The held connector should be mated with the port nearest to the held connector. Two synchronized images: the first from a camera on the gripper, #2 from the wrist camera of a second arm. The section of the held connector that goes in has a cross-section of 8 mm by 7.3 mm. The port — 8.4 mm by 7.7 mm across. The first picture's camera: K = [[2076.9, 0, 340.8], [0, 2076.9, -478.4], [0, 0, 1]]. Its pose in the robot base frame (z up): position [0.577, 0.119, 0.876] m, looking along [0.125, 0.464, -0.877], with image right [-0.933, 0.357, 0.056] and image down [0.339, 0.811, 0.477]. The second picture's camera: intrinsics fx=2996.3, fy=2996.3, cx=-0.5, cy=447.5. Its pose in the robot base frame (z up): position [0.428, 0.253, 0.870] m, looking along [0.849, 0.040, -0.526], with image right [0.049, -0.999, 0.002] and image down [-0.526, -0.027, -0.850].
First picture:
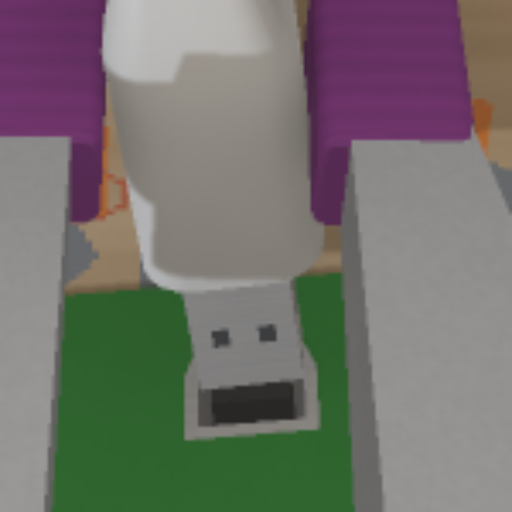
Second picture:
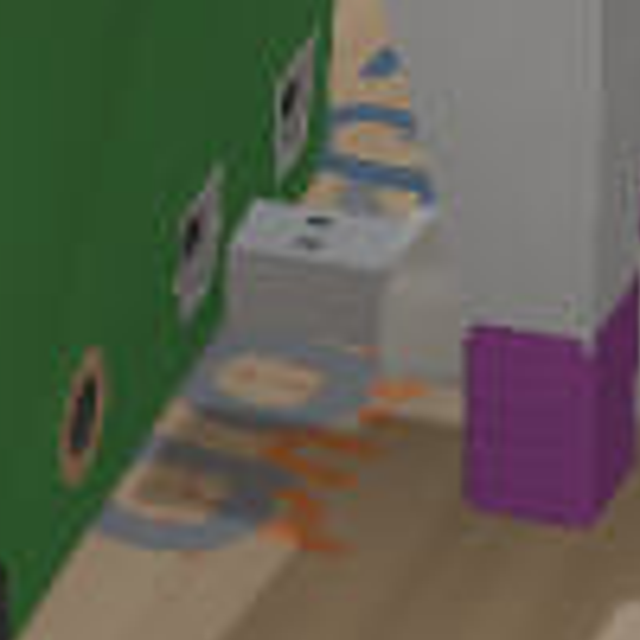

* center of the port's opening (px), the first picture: (250, 381)
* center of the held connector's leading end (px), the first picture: (252, 347)
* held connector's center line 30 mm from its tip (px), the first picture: (204, 61)
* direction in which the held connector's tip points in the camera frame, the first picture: [0.09, 0.87, 0.48]
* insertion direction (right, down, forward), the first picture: [0.05, 0.88, 0.48]
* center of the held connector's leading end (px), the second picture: (236, 265)
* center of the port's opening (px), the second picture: (198, 248)
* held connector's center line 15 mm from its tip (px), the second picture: (435, 296)
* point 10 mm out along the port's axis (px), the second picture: (328, 271)
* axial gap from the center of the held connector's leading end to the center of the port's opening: 3.1 mm
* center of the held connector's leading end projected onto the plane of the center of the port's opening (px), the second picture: (197, 258)
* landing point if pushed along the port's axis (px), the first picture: (254, 374)

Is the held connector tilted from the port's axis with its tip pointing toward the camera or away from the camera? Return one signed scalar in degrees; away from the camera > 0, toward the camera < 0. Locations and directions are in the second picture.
-2

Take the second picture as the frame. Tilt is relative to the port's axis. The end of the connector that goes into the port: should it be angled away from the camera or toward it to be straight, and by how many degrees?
Away from the camera, 2°

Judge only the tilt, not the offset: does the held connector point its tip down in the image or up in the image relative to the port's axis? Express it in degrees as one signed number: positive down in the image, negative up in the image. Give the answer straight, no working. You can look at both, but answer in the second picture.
1

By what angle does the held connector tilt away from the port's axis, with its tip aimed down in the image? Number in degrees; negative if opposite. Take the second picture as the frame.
1

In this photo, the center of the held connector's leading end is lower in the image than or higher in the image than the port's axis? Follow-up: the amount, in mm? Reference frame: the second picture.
lower, 0.7 mm
